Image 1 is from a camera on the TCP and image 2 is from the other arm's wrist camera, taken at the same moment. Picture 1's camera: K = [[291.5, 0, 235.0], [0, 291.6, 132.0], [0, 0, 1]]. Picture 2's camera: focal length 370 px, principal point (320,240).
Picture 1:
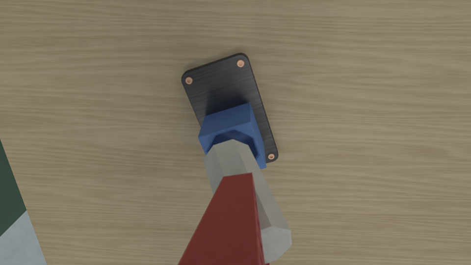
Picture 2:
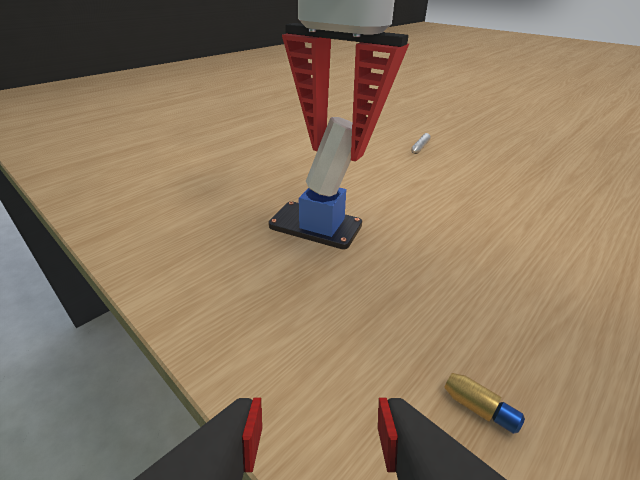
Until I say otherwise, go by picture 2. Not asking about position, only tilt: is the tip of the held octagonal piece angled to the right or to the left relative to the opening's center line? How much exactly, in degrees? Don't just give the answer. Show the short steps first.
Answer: Tip at (320,188)
50 mm back along its center line: (342,135)
If it were straight, that would be at (321,133)
The difference has a component of 21.5 px to the right
At about 1.23 px/mm, that's 21.5 / 1.23 = 17.5 mm
Its tail end leans asin(17.5 / 50) = 20° that way, so its tip points to the left
Answer: left, 20 degrees

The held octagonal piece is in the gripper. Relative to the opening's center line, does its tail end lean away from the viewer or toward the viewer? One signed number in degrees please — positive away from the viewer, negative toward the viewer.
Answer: 6

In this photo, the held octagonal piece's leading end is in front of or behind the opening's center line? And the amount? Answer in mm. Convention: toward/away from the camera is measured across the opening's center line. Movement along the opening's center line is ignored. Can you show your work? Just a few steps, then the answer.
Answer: Picture 2: tip at (320,188), opening at (322,193)
Picture 1: tip at (226,157), opening at (232,153)
Let g be the gap along the axis, d the offset away from picture 2's camera, and s the offset to the right in picture 2
s ≈ -2.3 mm
In picture 2 it looks 3.9 mm out along the axis: 0.87 g + 0.5 d = 3.9
In picture 1 it looks 3.0 mm out along the axis: 0.5 g - 0.63 d + 0.6 s = 3.0
Solving: g = 5.8 mm, d = -2.3 mm
Answer: in front, 2.3 mm

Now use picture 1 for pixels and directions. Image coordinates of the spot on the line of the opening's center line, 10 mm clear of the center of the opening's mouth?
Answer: (232,161)

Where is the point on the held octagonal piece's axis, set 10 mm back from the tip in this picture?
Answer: (231,169)

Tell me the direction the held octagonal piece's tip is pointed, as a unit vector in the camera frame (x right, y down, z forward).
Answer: [-0.28, -0.58, 0.76]

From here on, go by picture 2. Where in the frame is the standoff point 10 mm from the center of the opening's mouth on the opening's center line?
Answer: (323,183)

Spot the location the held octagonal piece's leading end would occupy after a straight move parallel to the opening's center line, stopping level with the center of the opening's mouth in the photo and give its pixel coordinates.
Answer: (320,194)

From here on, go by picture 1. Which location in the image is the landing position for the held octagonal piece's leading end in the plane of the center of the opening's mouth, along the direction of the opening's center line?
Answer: (227,152)

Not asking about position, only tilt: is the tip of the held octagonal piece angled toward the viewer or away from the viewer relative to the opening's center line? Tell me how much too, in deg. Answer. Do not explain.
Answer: toward, 10 degrees
